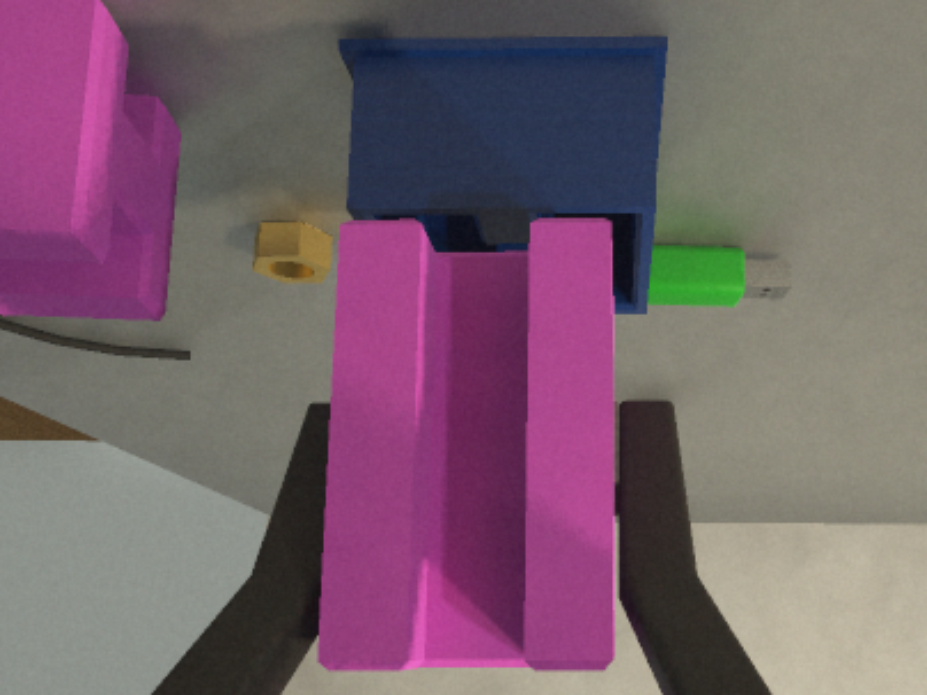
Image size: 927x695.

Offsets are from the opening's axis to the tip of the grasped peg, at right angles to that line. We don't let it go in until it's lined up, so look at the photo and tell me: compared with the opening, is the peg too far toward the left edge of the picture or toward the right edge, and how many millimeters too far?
Toward the left edge, 4 mm

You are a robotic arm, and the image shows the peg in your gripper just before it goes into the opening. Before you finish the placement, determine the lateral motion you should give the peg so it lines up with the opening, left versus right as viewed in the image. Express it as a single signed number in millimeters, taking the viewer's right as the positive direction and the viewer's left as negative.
+4 mm

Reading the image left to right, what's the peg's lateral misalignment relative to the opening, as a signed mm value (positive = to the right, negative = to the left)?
-4 mm

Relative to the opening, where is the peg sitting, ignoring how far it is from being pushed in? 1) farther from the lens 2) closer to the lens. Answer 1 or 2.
2

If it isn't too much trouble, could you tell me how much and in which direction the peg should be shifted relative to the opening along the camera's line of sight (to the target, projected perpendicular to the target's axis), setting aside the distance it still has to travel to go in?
20 mm away from the camera

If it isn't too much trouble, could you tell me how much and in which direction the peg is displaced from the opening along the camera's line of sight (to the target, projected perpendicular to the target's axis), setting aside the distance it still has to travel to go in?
20 mm toward the camera
